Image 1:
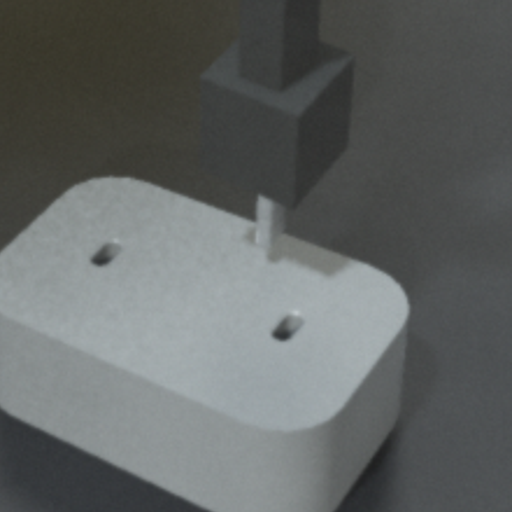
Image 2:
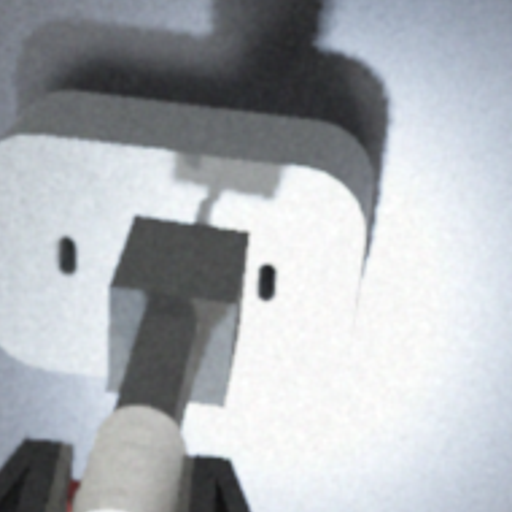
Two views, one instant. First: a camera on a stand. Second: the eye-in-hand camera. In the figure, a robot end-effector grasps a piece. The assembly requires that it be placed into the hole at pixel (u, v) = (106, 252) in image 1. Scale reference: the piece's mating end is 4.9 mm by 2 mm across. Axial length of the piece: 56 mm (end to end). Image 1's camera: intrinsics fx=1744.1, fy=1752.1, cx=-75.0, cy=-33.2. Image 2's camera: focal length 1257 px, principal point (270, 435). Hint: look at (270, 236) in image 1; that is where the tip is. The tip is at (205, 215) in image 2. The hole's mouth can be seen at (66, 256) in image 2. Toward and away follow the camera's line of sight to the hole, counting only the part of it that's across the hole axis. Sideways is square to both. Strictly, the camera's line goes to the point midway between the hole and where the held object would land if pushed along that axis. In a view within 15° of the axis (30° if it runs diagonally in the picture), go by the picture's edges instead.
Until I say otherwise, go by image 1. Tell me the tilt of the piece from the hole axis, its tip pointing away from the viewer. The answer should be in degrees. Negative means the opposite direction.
6
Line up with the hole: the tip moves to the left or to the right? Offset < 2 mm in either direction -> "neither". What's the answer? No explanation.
Left
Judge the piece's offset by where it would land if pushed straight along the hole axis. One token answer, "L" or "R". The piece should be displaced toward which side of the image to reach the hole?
L
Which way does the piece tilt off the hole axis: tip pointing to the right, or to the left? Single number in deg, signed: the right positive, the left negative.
0
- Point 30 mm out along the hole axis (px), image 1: (103, 52)
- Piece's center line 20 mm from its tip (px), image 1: (275, 113)
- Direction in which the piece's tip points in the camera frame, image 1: [0.08, 0.81, 0.58]
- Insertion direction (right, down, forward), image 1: [0.06, 0.87, 0.49]
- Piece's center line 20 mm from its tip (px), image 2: (179, 310)
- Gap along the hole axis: 3.7 mm
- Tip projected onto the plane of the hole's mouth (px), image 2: (210, 202)
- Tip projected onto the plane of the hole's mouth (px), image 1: (269, 260)
